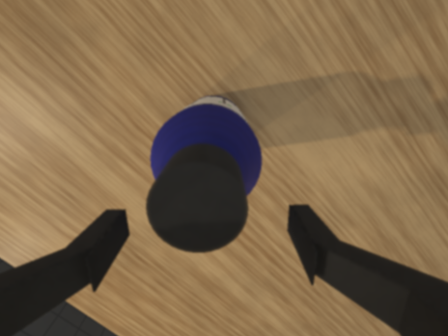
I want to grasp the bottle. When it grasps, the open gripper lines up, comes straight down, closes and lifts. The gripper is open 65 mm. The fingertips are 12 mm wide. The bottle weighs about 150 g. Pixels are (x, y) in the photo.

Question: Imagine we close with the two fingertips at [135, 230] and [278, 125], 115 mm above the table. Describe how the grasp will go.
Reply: It's held firmly, and lifts cleanly.
